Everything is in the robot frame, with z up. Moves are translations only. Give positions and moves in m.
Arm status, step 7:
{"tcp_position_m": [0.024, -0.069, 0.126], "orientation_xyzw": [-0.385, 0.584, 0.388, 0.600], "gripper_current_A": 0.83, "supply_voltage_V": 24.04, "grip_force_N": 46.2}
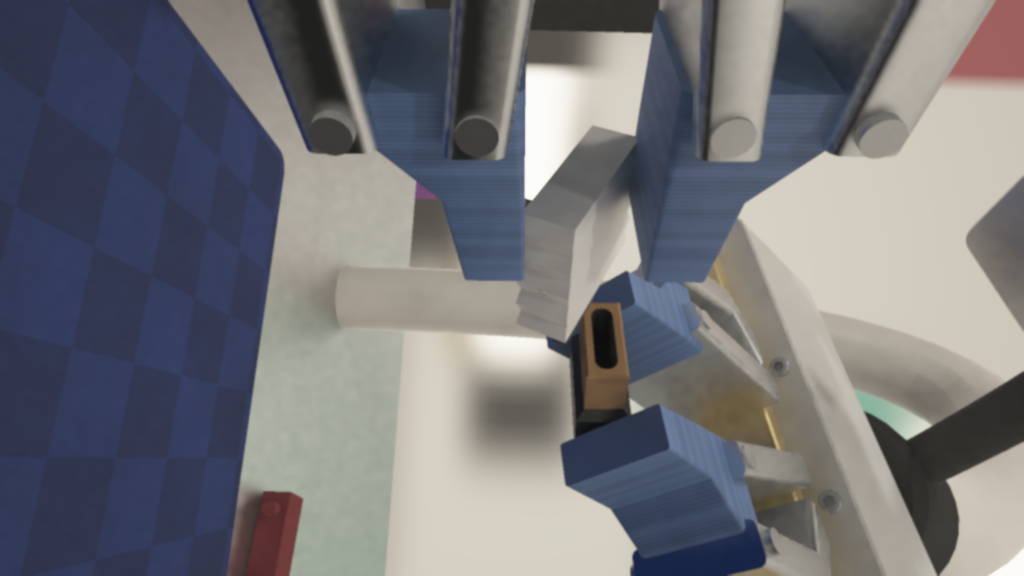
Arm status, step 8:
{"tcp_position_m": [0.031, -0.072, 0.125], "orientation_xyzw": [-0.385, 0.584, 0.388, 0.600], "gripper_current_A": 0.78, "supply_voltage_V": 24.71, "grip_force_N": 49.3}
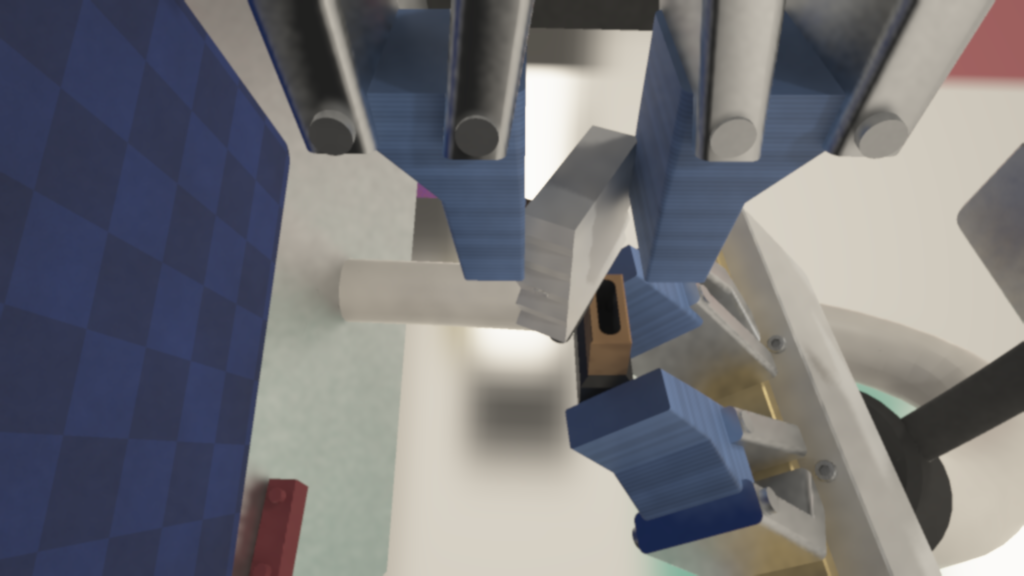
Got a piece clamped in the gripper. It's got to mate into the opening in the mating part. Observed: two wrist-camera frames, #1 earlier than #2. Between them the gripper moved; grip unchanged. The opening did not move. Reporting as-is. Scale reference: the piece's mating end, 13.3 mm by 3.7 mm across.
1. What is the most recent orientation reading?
[-0.385, 0.584, 0.388, 0.600]
